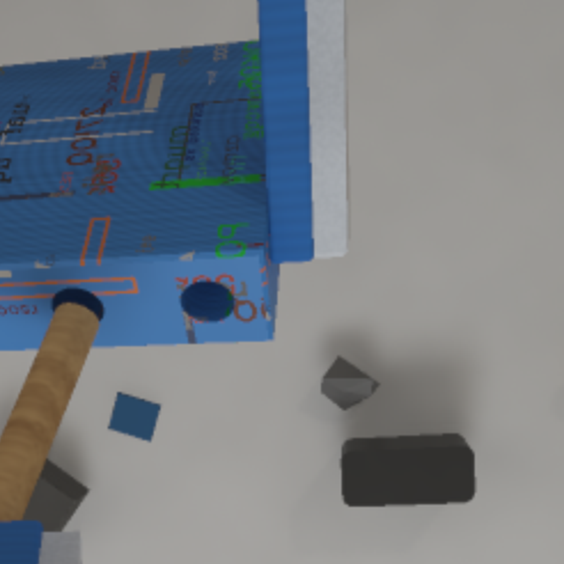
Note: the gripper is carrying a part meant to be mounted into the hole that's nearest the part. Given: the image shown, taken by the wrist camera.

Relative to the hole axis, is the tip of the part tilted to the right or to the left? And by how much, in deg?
7 degrees right

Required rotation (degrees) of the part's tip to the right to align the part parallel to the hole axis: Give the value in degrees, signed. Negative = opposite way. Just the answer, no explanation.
-7

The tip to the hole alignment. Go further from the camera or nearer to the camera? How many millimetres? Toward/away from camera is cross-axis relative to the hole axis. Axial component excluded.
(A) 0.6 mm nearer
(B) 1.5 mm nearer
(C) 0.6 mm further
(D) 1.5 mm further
B

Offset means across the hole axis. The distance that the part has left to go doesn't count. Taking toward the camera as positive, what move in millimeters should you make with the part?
1.5 mm

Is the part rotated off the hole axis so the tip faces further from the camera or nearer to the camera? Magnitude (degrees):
9 degrees nearer

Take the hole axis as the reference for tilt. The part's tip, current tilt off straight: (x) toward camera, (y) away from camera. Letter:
x
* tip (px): (77, 319)
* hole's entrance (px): (77, 308)
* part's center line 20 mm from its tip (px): (35, 419)
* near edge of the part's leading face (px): (80, 305)
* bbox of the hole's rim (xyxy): [51, 287, 104, 327]
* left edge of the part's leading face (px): (55, 310)
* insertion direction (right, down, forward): [0.12, -0.80, 0.58]
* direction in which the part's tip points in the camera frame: [0.28, -0.84, 0.46]

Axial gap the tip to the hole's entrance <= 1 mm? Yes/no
yes
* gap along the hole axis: 0.9 mm
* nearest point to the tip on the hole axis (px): (76, 312)
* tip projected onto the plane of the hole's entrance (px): (78, 315)
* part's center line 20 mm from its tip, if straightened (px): (54, 413)
